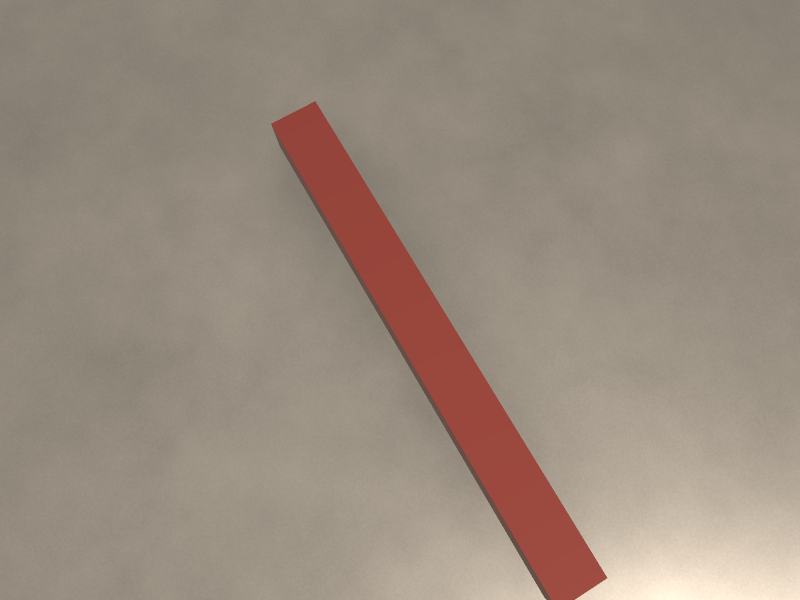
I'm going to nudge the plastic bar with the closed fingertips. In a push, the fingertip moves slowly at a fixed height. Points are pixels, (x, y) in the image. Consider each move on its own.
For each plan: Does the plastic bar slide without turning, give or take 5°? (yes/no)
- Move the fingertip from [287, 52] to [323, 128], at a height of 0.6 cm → yes
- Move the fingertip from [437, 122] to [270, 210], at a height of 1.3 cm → no
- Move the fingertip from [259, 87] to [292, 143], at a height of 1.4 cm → yes
